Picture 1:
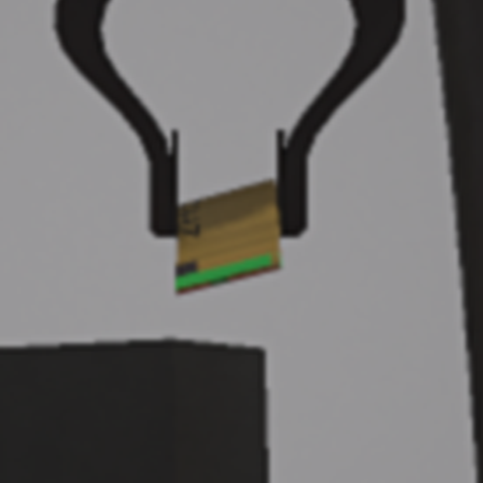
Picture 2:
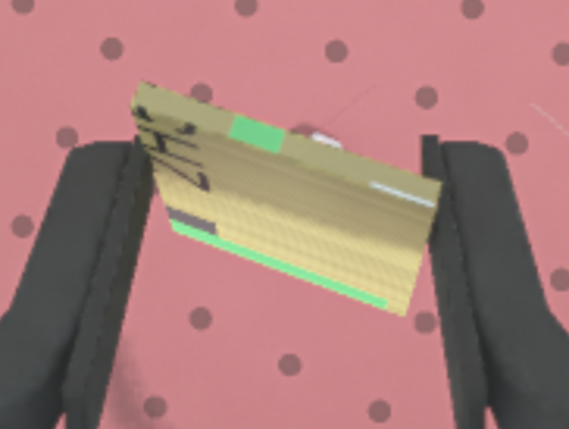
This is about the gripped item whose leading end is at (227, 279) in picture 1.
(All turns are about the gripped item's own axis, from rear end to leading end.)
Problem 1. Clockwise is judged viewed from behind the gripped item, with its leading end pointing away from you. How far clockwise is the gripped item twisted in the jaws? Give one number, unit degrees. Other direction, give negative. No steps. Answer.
18
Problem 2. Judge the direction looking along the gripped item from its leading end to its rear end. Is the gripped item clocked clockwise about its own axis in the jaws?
No
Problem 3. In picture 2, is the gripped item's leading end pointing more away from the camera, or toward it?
Away
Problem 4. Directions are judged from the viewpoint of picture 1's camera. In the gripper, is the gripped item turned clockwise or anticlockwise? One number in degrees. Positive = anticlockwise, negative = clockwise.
18
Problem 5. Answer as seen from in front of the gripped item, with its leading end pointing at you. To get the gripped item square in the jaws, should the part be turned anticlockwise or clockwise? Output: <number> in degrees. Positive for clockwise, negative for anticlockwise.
18
